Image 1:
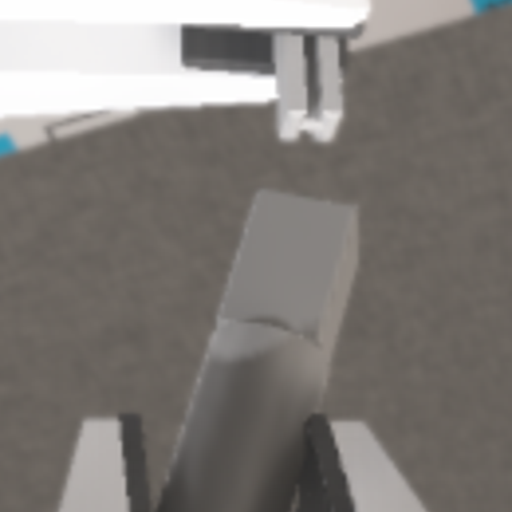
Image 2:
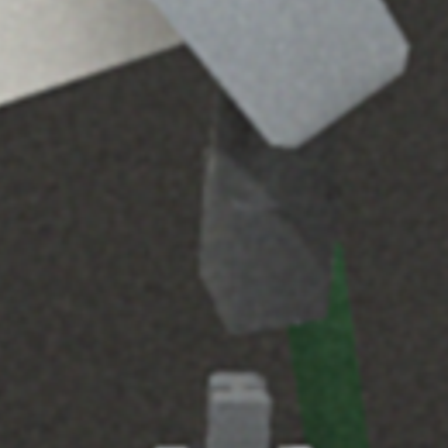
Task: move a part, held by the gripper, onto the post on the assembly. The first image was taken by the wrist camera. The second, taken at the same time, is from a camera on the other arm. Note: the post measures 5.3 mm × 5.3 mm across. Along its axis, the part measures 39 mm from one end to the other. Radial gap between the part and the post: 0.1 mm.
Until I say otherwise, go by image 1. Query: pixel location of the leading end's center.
(309, 224)
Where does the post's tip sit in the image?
(310, 129)
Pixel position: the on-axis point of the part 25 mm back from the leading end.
(240, 453)
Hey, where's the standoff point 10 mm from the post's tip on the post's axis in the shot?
(317, 219)
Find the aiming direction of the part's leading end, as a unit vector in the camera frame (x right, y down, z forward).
[0.32, -0.81, 0.50]
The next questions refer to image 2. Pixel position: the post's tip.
(239, 384)
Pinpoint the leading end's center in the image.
(262, 295)
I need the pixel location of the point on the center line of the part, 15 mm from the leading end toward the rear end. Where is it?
(273, 167)
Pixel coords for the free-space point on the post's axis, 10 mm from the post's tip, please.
(243, 289)
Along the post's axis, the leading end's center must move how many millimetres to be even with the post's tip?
9.5 mm
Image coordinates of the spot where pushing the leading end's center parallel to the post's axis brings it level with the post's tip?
(258, 385)
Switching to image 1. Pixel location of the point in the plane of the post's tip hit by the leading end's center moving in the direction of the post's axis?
(303, 138)
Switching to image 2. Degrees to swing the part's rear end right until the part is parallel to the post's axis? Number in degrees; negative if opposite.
-1
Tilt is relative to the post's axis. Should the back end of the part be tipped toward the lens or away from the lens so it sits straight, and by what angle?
Away from the lens, 18°
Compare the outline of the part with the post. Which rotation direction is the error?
Counterclockwise
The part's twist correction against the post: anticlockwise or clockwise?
The twist correction is clockwise.
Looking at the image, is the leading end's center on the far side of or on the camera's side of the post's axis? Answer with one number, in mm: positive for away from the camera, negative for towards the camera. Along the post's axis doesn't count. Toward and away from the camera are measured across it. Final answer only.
-0.1
